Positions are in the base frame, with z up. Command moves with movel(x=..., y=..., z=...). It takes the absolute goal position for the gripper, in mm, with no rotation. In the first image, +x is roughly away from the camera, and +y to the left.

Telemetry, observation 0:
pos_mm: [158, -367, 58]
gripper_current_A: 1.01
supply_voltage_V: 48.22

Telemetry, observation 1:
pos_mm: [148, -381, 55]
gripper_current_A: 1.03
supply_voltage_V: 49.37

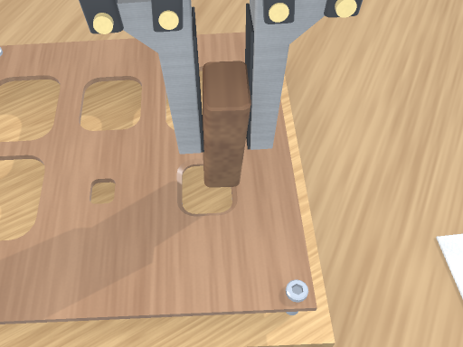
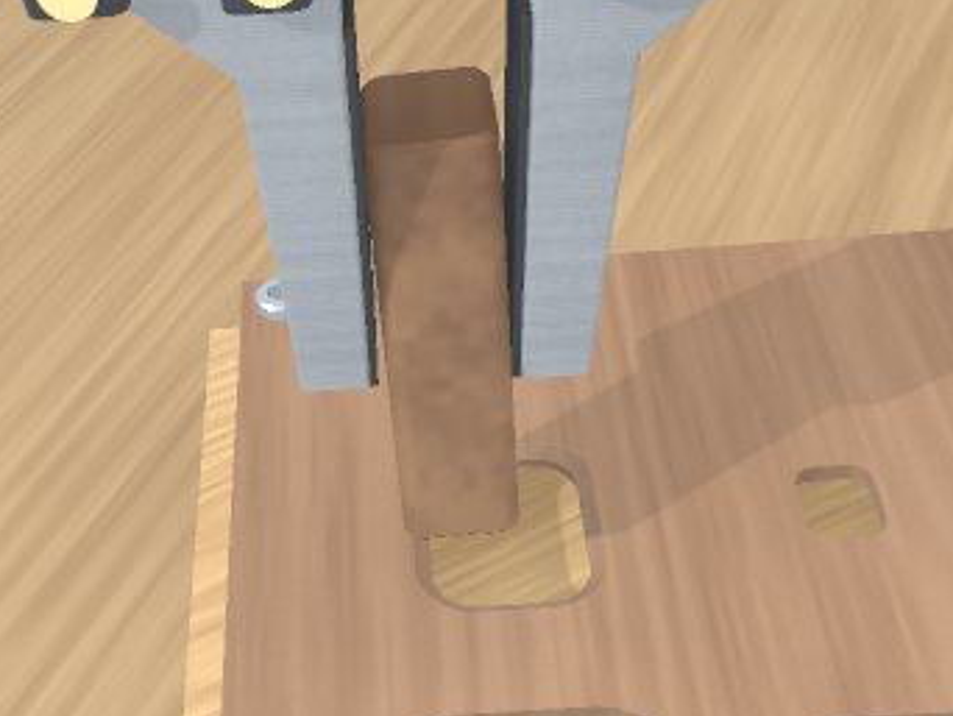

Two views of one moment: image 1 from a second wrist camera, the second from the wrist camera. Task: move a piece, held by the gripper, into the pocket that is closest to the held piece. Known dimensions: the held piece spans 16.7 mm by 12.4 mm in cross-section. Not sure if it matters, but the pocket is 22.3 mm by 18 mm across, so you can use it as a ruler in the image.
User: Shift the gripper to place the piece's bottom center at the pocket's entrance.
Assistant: movel(x=146, y=-376, z=47)

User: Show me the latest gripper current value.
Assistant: 1.03 A

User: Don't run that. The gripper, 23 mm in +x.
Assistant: movel(x=171, y=-381, z=55)
